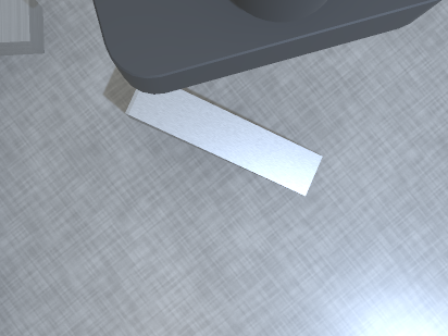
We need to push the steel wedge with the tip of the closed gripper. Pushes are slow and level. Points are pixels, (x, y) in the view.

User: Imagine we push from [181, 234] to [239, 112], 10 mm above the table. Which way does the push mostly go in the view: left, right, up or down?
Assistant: up

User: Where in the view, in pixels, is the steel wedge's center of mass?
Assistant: [203, 126]

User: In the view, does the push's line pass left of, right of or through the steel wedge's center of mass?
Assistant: Right of it

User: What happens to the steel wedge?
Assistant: It slides, and turns counterclockwise by about 35° (seen from above).
